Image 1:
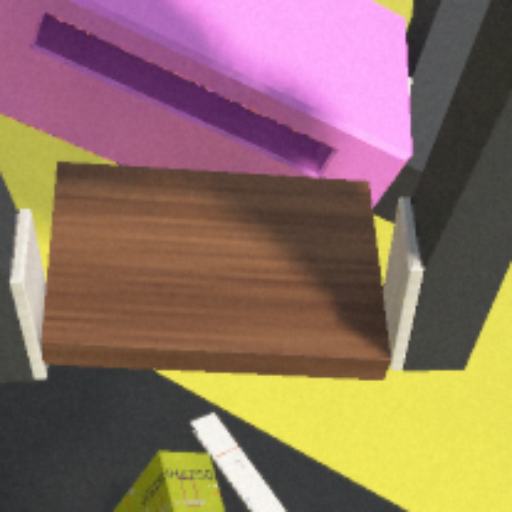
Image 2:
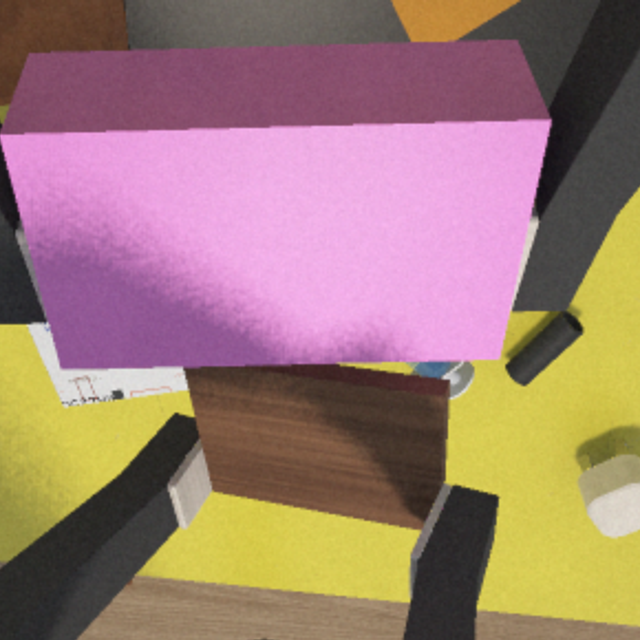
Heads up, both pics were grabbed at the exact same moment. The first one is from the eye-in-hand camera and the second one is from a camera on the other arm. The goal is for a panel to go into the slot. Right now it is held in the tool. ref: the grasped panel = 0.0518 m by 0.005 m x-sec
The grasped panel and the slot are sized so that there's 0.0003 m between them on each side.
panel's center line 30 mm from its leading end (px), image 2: [322, 477]
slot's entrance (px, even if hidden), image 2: [270, 340]
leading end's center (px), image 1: [213, 183]
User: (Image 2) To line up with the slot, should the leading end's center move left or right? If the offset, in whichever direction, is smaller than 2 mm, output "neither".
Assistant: left
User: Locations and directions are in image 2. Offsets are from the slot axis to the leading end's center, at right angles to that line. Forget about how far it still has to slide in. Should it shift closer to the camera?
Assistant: Yes
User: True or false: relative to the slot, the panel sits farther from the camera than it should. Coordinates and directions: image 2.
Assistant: True
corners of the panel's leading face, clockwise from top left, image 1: [57, 160], [369, 180], [362, 204], [58, 185]
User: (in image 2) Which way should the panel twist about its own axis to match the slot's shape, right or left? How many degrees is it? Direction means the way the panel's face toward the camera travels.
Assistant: right, 20°
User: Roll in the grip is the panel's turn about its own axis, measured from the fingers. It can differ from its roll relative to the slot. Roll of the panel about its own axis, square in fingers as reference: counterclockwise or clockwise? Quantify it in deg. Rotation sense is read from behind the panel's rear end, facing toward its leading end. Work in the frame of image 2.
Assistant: clockwise, 6°
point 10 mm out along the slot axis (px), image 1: [184, 138]
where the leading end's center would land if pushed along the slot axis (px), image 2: [311, 322]
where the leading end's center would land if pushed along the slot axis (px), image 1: [217, 141]
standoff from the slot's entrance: 10.9 mm
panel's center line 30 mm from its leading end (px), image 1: [216, 317]
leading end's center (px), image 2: [311, 369]
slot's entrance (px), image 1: [189, 100]
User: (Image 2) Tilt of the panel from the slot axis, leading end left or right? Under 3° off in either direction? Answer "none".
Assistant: left
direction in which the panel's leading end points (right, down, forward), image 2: [-0.11, -0.63, -0.77]
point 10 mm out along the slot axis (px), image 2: [271, 383]
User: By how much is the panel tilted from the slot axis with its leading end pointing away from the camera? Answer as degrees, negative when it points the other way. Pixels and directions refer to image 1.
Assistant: -1
